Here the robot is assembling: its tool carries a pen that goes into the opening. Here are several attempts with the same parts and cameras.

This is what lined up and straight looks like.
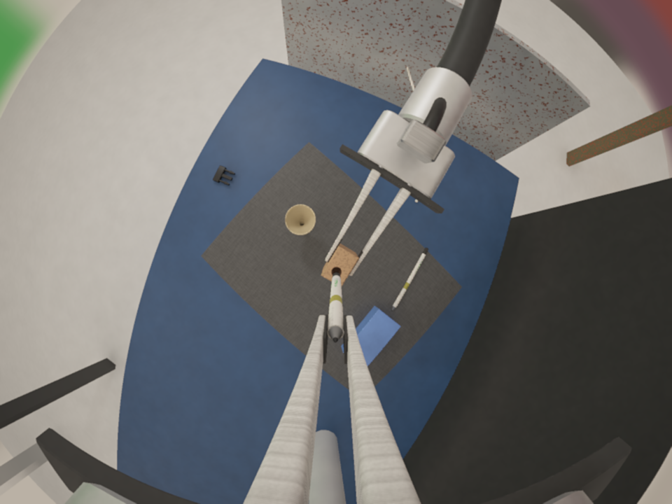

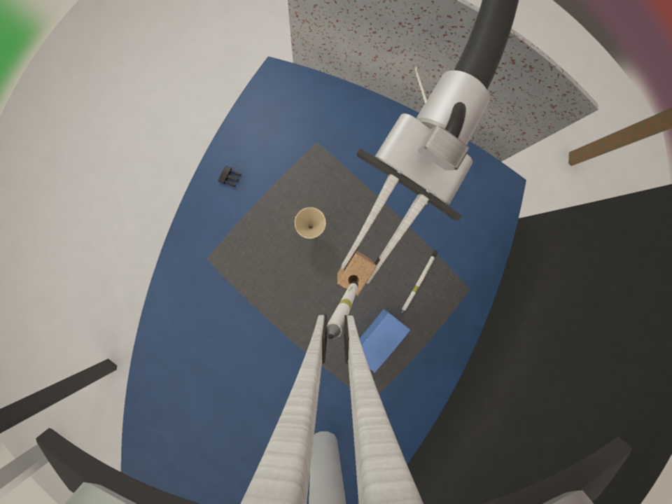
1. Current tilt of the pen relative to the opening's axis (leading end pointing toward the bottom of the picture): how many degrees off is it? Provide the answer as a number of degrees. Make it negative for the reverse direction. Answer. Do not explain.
4

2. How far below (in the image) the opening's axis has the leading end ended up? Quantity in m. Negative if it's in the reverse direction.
0.001

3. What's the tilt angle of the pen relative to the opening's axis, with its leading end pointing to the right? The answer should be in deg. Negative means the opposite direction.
8

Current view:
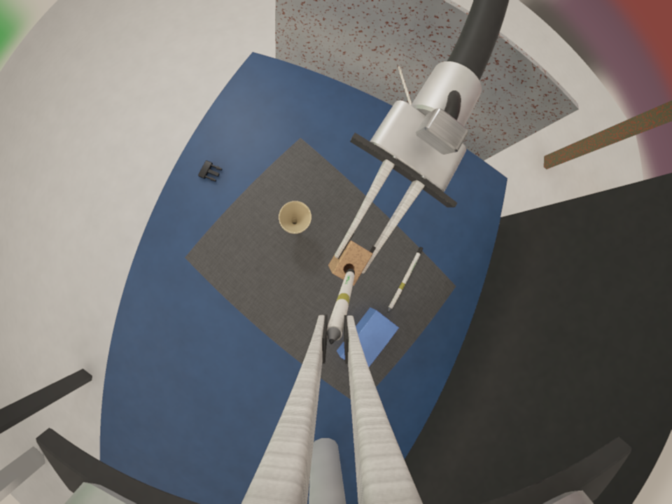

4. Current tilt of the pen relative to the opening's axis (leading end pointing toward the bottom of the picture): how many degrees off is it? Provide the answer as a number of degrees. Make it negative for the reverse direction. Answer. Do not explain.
-3

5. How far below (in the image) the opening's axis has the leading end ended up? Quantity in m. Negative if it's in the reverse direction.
0.003

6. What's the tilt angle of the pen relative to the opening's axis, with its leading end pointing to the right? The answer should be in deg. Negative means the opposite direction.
12

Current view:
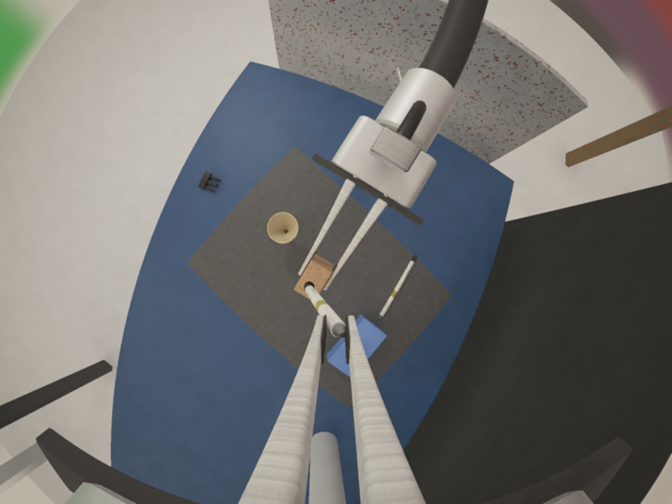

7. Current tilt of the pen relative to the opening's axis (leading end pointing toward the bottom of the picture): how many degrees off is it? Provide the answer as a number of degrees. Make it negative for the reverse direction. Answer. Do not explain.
5

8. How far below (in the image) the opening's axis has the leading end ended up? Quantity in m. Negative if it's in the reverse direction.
-0.003

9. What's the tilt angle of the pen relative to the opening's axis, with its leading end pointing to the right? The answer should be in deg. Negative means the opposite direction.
-12
